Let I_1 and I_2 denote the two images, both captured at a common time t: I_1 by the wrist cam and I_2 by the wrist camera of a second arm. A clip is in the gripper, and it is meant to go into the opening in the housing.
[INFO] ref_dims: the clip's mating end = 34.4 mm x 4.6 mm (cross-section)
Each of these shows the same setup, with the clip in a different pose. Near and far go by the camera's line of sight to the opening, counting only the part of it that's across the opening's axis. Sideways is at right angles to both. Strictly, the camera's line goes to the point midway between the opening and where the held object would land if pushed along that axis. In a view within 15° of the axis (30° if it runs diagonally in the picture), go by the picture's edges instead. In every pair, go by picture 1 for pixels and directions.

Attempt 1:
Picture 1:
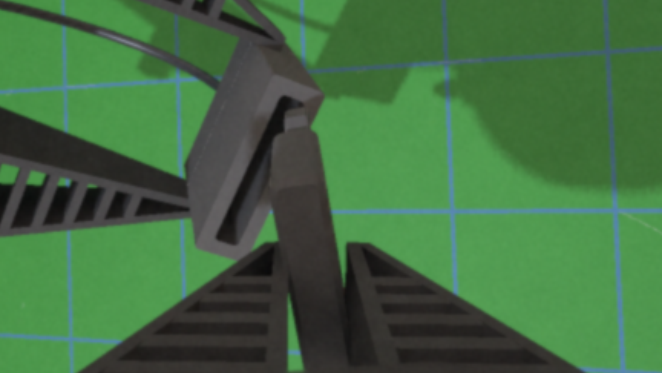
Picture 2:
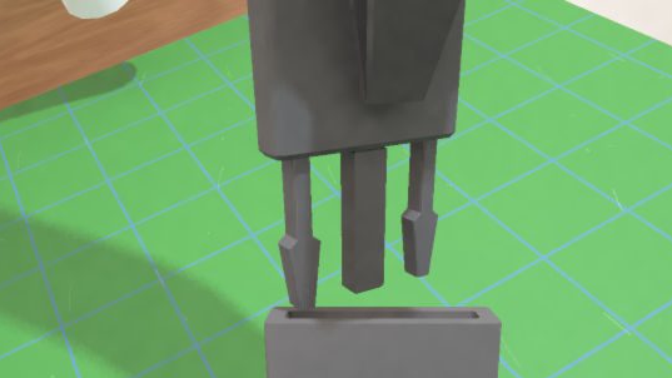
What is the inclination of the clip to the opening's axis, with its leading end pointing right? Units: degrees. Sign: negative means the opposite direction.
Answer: +8
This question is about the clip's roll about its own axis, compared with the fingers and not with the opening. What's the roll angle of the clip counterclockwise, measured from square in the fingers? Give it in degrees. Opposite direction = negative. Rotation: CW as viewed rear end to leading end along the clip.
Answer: +10
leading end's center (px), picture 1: [309, 179]
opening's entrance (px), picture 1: [258, 172]
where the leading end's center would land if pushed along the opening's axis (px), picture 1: [306, 173]

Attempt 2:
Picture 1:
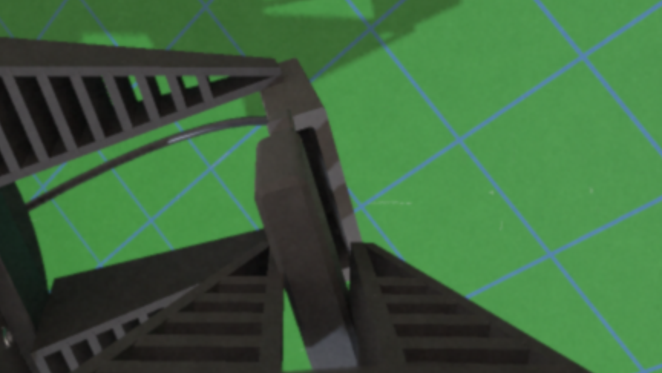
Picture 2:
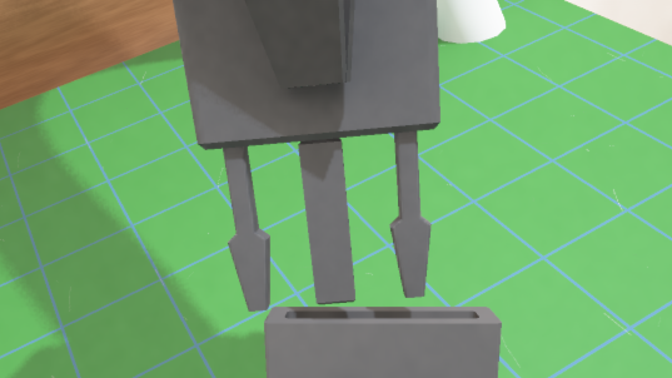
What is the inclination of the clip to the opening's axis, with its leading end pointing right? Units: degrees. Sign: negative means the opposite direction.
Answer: +4
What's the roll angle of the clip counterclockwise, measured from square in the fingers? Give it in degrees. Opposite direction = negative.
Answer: +17
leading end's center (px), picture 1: [300, 179]
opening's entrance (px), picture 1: [322, 202]
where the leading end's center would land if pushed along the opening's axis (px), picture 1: [298, 173]

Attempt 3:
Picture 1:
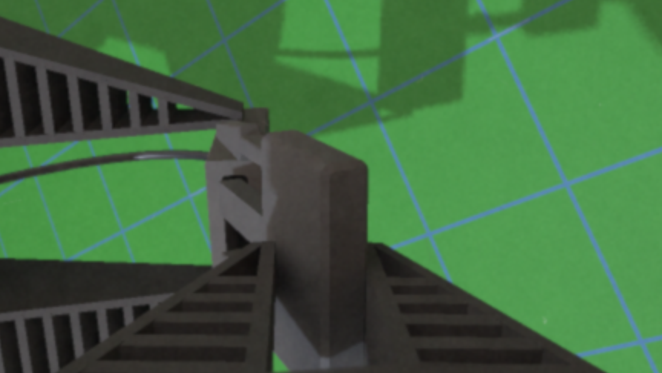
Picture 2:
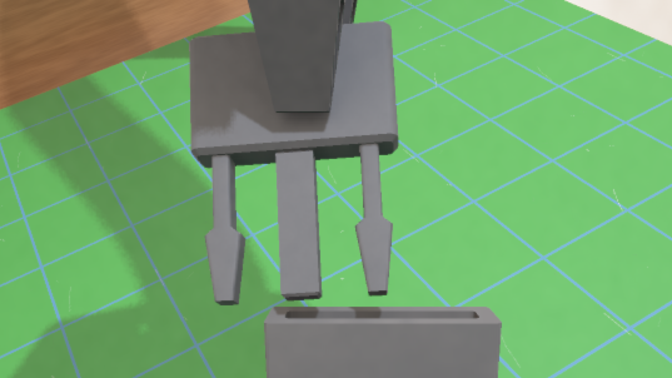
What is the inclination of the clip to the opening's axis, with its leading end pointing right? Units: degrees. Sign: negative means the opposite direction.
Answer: -23
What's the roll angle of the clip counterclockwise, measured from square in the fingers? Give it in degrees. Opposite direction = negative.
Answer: +1
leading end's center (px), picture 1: [229, 195]
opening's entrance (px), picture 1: [239, 252]
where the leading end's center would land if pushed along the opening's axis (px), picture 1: [230, 189]

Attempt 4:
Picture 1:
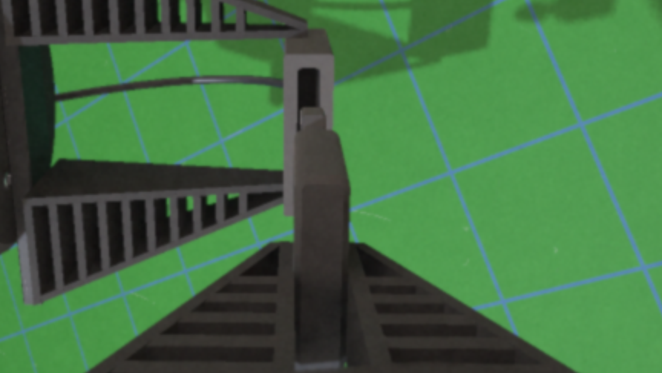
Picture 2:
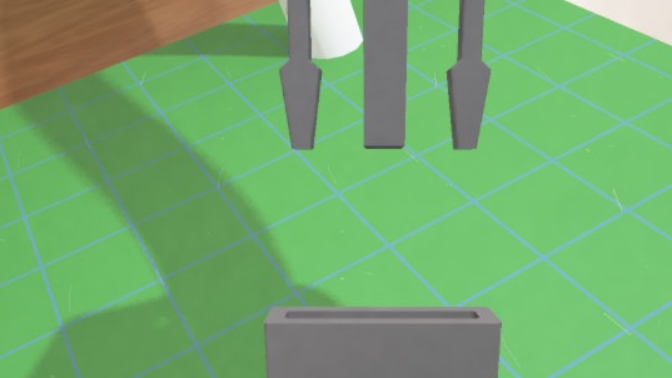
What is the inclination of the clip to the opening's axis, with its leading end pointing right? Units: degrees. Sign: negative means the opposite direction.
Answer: 0
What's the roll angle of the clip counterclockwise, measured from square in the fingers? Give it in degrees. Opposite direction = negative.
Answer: 0
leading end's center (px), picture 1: [311, 179]
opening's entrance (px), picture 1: [308, 138]
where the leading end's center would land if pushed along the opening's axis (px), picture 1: [308, 138]

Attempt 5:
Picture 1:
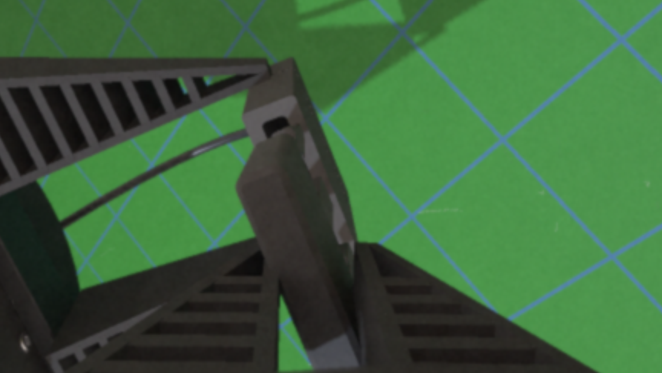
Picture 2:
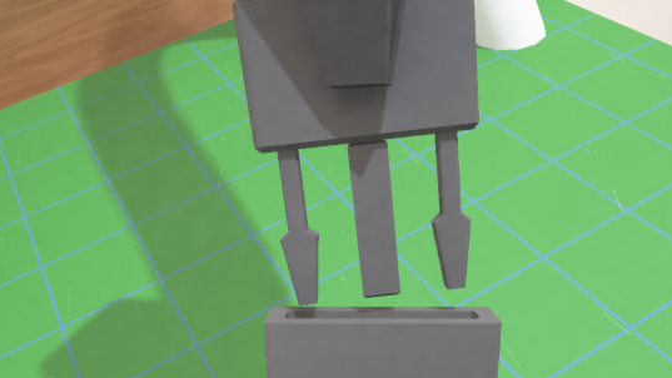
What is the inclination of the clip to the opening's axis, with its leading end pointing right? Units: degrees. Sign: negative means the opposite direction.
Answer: +3
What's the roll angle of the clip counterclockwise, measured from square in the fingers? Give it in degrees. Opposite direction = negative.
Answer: +23
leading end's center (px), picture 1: [316, 193]
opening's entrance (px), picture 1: [303, 192]
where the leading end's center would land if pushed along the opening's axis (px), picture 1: [316, 188]
